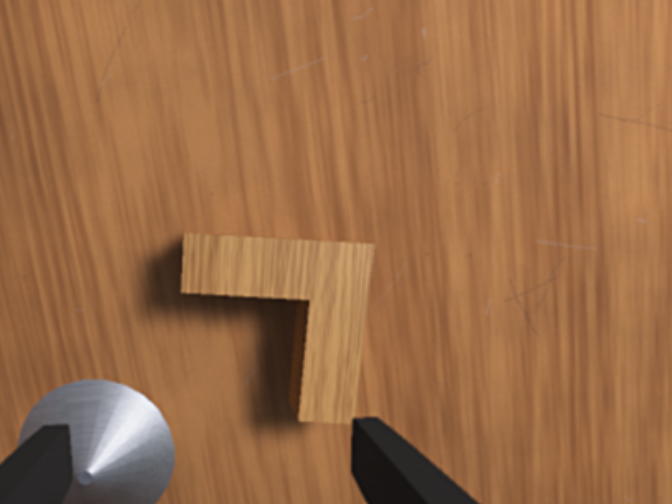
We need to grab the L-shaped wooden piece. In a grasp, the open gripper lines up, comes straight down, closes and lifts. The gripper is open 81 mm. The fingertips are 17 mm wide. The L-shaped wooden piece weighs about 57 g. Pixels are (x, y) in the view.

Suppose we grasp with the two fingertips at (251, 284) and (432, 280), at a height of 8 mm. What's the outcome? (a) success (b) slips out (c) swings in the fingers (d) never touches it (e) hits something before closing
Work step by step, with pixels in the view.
Way in: a finger hits the L-shaped wooden piece at (242, 295).
Answer: e
